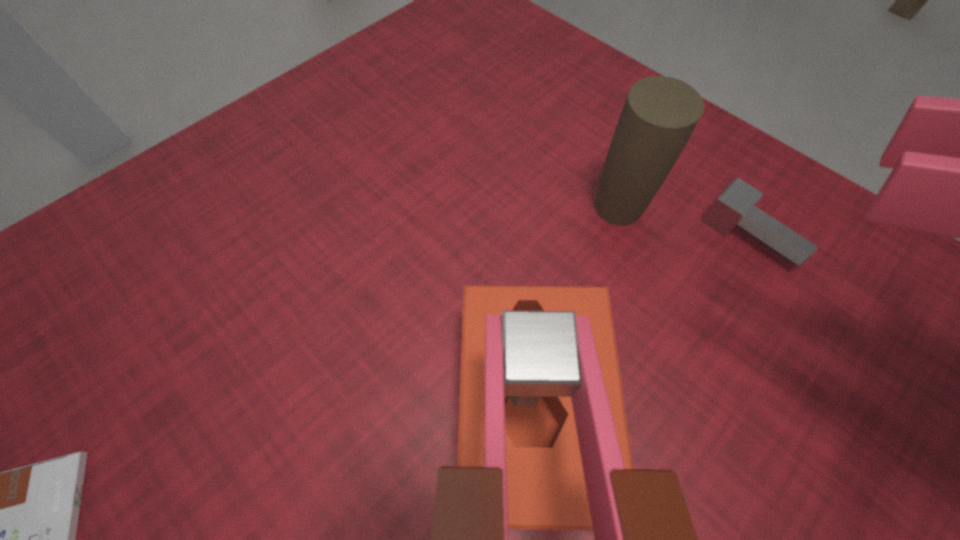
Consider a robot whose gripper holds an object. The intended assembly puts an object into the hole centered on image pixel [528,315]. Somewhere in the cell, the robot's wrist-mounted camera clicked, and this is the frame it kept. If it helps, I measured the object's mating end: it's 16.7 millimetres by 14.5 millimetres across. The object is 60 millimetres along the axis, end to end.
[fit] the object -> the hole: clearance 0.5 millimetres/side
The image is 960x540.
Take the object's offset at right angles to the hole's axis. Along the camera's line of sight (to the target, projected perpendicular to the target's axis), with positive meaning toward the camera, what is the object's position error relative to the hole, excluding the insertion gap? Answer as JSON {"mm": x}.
{"mm": 34.6}

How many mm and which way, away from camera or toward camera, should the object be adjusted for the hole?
34.6 mm away from the camera.
